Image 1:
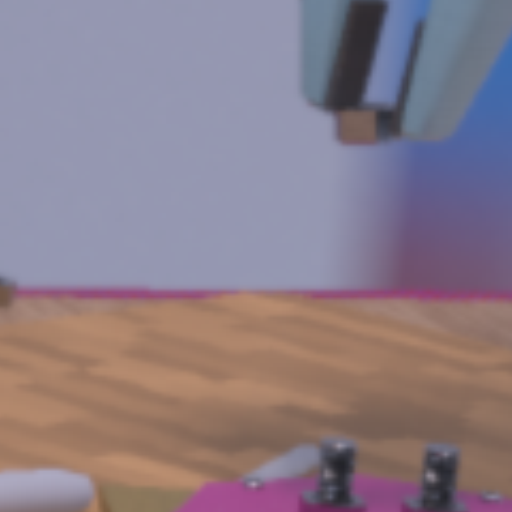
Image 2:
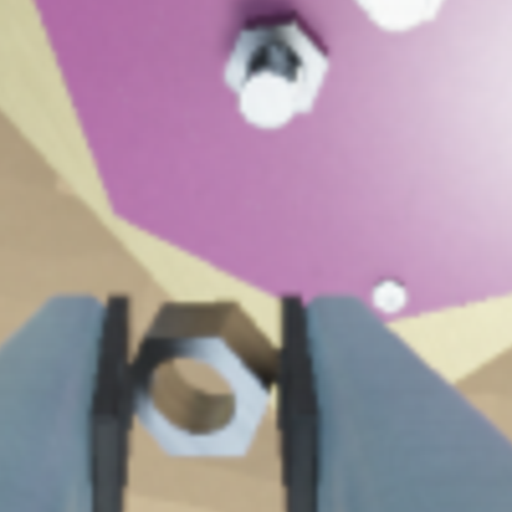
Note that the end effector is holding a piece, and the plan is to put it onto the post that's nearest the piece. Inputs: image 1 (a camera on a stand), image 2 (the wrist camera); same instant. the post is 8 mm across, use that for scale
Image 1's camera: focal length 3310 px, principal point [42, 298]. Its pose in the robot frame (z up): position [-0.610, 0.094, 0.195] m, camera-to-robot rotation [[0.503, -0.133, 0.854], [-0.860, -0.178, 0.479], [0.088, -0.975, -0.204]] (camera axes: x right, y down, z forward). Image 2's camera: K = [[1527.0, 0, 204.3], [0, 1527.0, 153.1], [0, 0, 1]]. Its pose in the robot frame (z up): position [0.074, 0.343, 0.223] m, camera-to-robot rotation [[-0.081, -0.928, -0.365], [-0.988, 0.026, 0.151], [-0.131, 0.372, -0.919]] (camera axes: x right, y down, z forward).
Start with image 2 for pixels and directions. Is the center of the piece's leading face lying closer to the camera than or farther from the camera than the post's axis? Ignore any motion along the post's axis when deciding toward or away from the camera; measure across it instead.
farther
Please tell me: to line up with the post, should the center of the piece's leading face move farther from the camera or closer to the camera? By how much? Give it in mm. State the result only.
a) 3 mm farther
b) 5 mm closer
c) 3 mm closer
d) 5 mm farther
c
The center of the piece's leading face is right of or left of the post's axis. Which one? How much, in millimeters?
right, 1 mm
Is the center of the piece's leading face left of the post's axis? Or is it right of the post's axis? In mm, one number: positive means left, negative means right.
-1
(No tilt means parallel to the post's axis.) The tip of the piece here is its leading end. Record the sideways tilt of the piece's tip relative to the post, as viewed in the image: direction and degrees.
Right, 7.6°
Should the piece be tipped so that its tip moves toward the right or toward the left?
Its tip should move toward the left.
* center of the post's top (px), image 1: [339, 441]
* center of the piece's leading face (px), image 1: [369, 140]
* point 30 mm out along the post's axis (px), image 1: [355, 301]
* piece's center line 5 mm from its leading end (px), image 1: [368, 115]
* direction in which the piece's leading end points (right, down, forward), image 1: [0.08, 0.98, 0.17]
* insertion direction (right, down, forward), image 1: [-0.09, 0.98, 0.20]
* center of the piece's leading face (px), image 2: [213, 357]
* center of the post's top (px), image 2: [267, 100]
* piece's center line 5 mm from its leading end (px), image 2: [198, 386]
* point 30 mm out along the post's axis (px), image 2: [242, 189]
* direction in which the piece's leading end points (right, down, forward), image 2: [0.28, -0.42, 0.86]
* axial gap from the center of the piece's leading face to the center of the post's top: 64 mm
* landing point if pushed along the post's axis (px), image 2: [273, 121]
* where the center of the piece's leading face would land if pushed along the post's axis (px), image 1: [336, 444]
